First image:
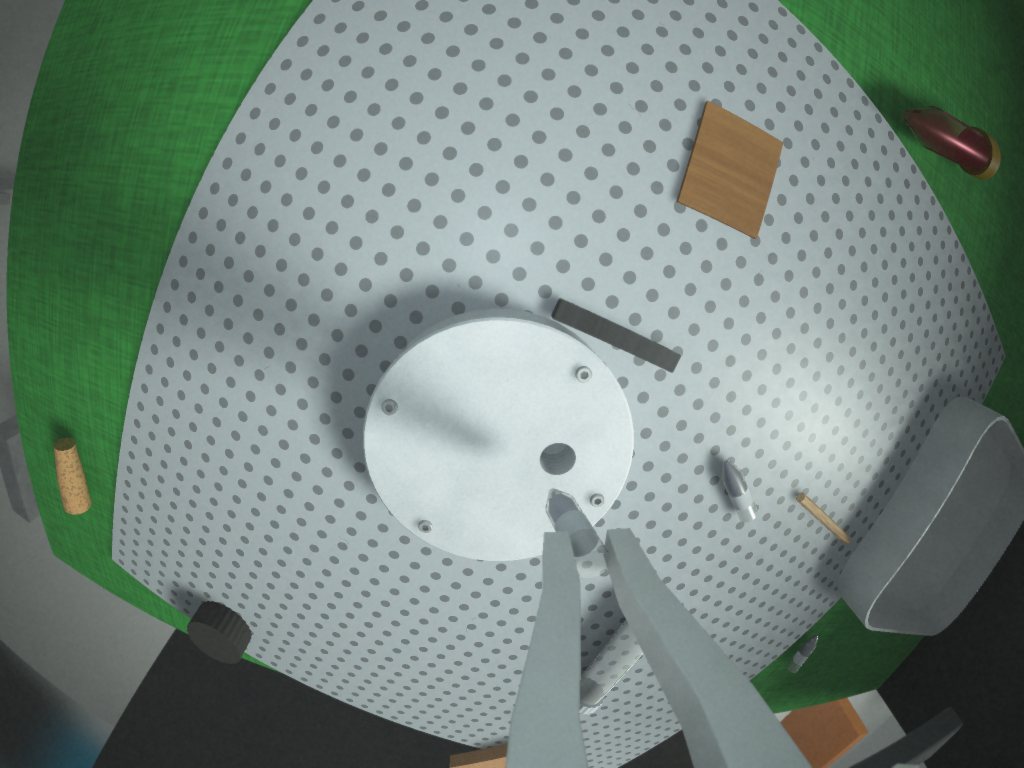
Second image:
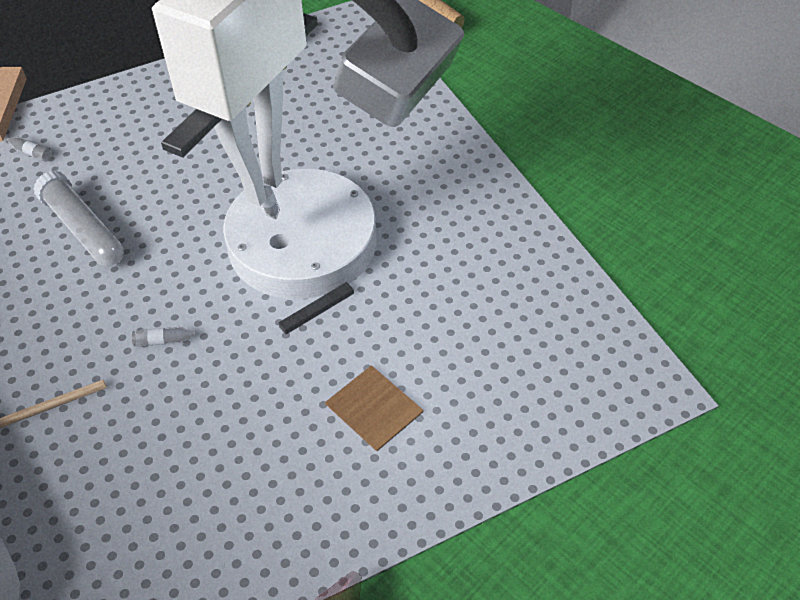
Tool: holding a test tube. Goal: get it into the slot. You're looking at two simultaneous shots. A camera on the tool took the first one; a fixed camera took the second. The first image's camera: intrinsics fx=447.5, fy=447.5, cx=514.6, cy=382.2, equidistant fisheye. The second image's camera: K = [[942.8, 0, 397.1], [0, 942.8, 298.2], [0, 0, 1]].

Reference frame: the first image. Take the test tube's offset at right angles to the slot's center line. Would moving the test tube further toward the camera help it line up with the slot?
Yes
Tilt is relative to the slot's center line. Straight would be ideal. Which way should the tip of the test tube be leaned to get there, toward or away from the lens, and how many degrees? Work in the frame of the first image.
Away from the lens, 3°
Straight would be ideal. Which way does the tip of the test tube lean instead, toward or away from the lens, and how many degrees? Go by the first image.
Toward the lens, 3°
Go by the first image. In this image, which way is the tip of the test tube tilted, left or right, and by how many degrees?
Left, 10 degrees
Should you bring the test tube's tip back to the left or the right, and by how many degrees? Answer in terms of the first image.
The right, 10°
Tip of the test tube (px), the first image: [552, 491]
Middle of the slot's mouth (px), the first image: [557, 459]
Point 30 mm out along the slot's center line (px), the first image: [569, 504]
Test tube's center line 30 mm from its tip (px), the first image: [583, 546]
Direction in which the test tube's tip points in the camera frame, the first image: [-0.22, -0.31, 0.92]
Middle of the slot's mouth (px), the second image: [279, 241]
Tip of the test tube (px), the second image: [275, 218]
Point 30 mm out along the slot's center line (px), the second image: [273, 209]
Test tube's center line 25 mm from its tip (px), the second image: [265, 195]
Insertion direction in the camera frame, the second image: [0.02, 0.62, 0.78]
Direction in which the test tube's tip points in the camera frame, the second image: [0.12, 0.49, 0.86]
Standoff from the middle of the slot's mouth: 16.8 mm
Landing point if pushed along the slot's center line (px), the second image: [278, 235]
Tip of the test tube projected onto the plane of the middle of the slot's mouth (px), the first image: [547, 467]
